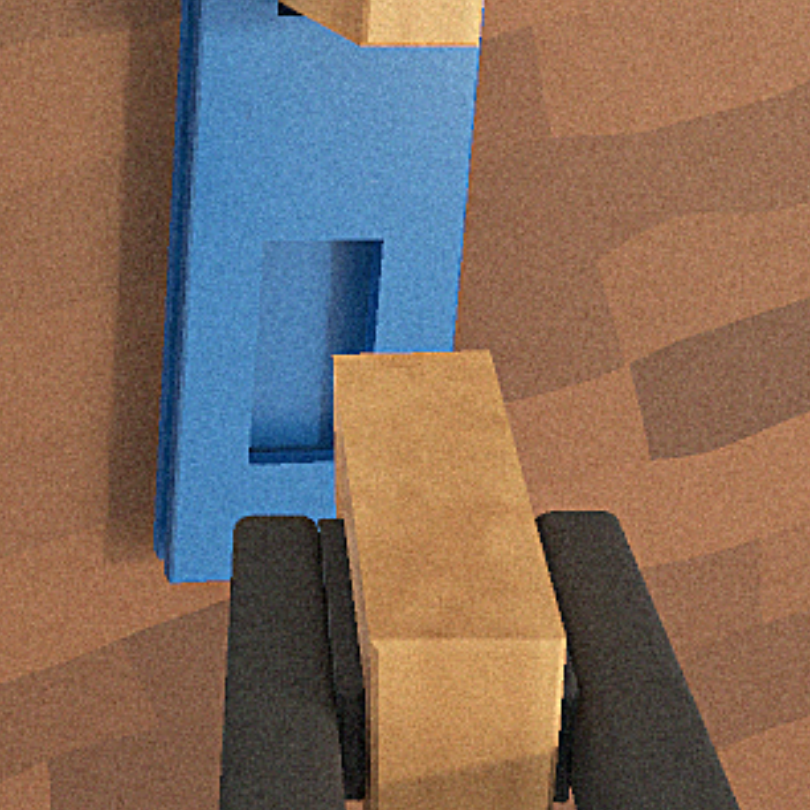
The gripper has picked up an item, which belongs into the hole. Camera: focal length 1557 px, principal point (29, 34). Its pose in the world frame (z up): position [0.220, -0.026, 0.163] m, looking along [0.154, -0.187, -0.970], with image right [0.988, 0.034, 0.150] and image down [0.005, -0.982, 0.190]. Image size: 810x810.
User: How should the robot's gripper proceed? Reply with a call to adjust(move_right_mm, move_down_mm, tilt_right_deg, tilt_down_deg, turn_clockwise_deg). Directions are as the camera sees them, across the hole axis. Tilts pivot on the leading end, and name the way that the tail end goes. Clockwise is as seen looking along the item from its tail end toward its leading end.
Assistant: adjust(8.7, 10.3, 13, -17, 9)
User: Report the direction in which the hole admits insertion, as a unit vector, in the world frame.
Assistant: [0.00, 0.00, -1.00]
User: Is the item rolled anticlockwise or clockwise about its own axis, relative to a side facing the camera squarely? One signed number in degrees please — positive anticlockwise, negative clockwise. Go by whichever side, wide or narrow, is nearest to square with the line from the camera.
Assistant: -7.9
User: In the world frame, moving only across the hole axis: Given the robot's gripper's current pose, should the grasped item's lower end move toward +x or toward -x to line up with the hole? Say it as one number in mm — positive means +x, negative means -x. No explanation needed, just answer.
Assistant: +9.1
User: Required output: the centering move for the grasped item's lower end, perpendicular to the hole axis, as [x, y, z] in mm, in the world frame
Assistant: [9.1, -10.0, 0.0]
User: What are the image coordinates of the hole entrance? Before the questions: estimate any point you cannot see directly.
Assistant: (315, 353)
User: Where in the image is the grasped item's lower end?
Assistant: (408, 467)
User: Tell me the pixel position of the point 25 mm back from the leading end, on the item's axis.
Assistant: (458, 746)
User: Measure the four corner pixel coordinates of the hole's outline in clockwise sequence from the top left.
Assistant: (262, 241), (383, 239), (365, 460), (248, 465)
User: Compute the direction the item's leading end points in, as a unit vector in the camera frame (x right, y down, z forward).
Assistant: [0.09, -0.47, 0.88]
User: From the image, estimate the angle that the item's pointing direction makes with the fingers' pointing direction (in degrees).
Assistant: 0.0 degrees
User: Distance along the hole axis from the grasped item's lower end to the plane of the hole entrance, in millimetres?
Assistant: 46.7 mm
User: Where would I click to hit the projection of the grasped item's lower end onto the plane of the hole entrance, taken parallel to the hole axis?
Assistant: (240, 267)
